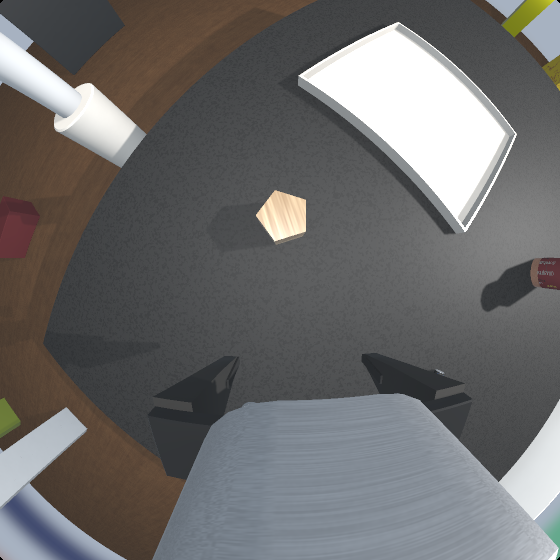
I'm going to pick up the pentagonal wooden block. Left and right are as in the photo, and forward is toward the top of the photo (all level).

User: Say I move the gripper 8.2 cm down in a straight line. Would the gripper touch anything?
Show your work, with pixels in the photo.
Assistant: Path of the gripper's tip: (301, 360) to (294, 323)
Height above the table: 11.8 cm to 3.6 cm
Nothing is in the way.
Answer: No
